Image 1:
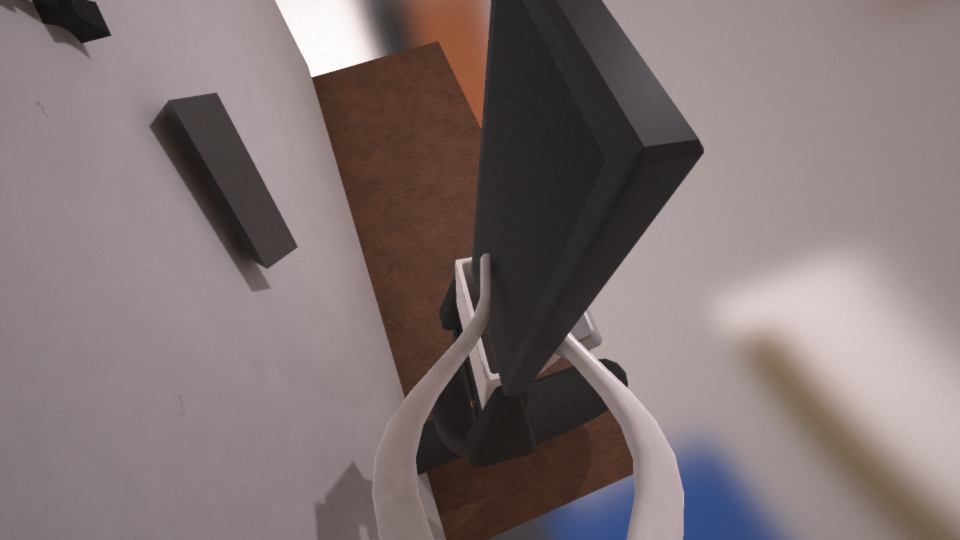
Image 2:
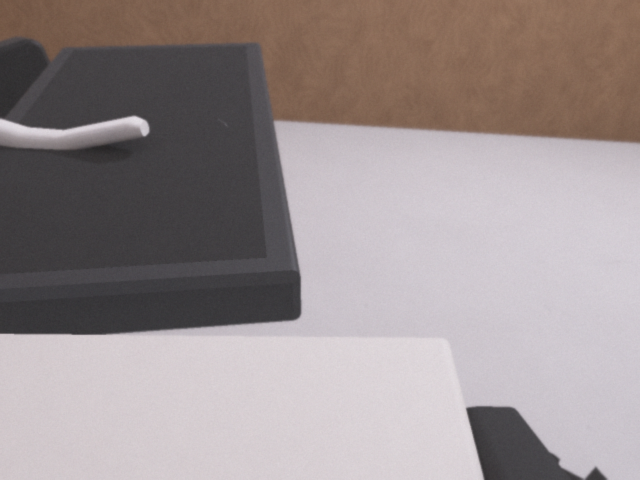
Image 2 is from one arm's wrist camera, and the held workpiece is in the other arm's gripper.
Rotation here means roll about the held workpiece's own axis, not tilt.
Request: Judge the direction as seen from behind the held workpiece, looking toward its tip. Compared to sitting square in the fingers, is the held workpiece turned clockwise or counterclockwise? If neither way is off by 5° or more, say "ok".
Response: Counterclockwise

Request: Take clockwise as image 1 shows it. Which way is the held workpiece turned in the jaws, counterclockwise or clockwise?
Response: Counterclockwise

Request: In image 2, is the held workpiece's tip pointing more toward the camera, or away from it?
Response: Toward

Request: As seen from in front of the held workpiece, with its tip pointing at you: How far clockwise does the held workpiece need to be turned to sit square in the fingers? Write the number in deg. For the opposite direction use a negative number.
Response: -13.4

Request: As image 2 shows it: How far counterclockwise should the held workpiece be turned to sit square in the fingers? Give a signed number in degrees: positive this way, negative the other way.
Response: 13.4
